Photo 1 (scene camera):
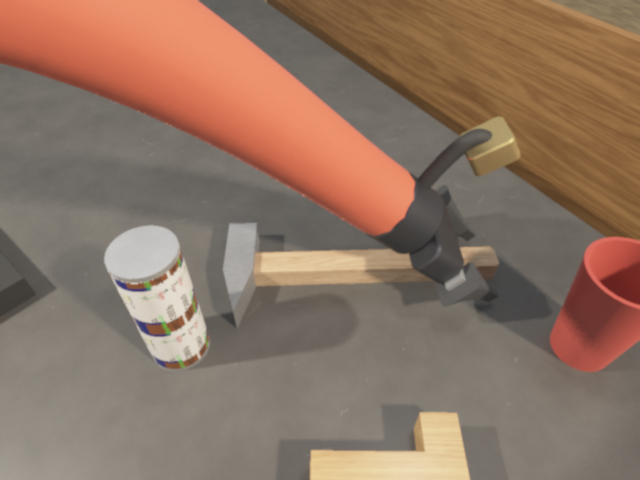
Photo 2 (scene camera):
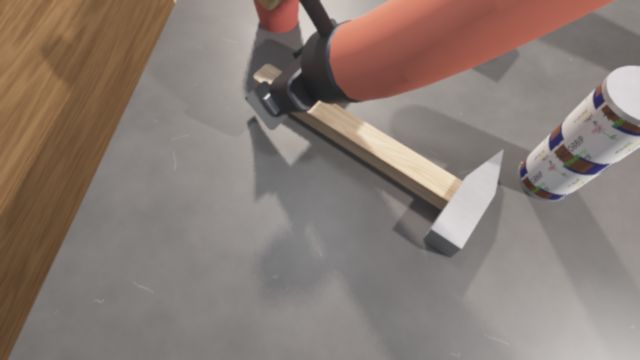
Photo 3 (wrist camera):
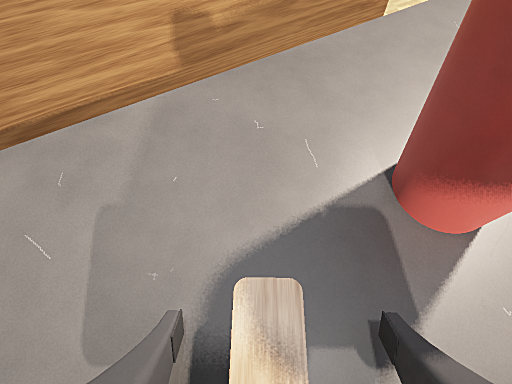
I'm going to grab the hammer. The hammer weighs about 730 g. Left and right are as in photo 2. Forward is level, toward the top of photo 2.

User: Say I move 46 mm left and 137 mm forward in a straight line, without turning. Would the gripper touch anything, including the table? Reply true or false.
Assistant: true
